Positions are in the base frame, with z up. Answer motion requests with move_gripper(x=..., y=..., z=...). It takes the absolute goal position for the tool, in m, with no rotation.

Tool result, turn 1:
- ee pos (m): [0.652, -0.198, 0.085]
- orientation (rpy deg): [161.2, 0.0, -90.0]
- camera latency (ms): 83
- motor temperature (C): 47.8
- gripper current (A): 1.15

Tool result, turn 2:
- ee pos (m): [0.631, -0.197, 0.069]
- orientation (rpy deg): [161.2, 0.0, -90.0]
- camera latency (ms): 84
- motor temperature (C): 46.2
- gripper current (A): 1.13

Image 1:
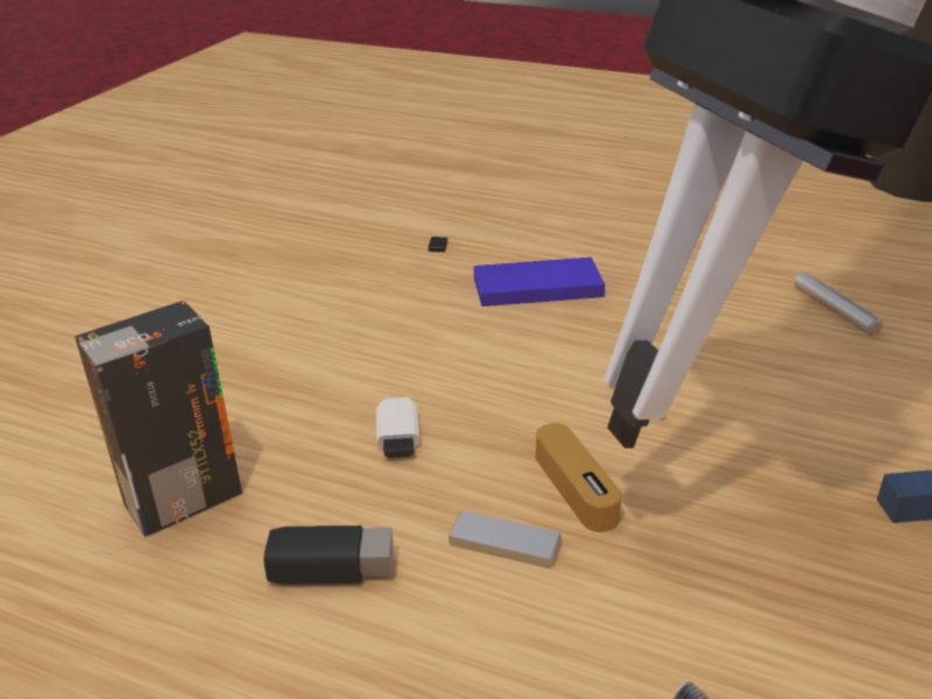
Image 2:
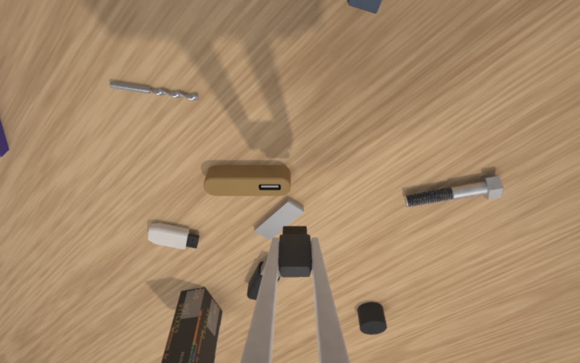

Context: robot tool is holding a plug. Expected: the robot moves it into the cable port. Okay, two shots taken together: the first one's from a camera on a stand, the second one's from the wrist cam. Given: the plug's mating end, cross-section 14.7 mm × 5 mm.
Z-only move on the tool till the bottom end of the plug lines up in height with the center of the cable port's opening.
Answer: move_gripper(x=0.631, y=-0.197, z=0.031)
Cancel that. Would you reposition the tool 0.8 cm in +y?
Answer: move_gripper(x=0.631, y=-0.189, z=0.069)
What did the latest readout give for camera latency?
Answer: 84 ms
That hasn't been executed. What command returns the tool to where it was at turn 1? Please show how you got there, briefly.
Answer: Now at [0.631, -0.197, 0.069]
Move by [0.021, -0.001, 0.016]
x: 0.631 + 0.021 = 0.652
y: -0.197 - 0.001 = -0.198
z: 0.069 + 0.016 = 0.085
Answer: move_gripper(x=0.652, y=-0.198, z=0.085)
